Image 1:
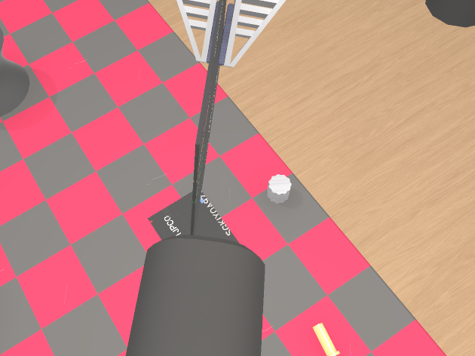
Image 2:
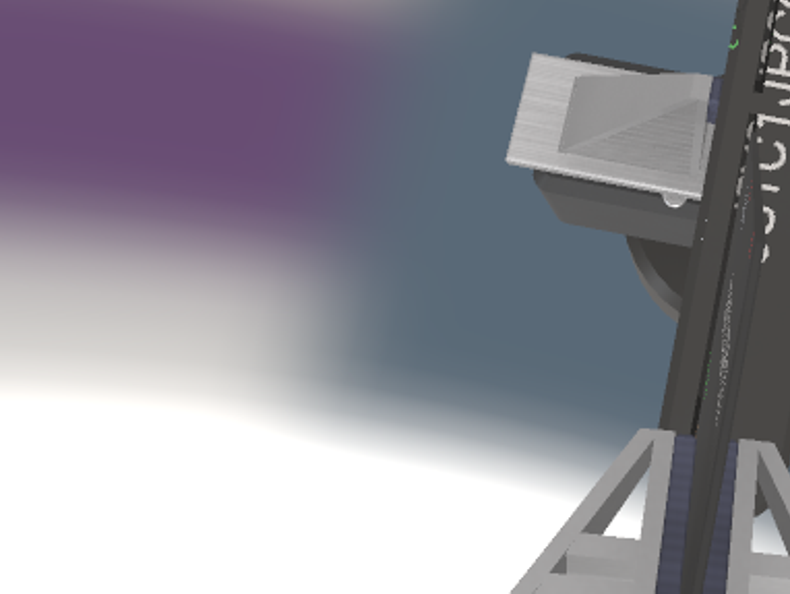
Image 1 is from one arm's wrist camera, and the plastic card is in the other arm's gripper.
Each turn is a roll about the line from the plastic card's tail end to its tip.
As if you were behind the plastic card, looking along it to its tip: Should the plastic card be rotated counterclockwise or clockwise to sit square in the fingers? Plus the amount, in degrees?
counterclockwise, 4.4 deg
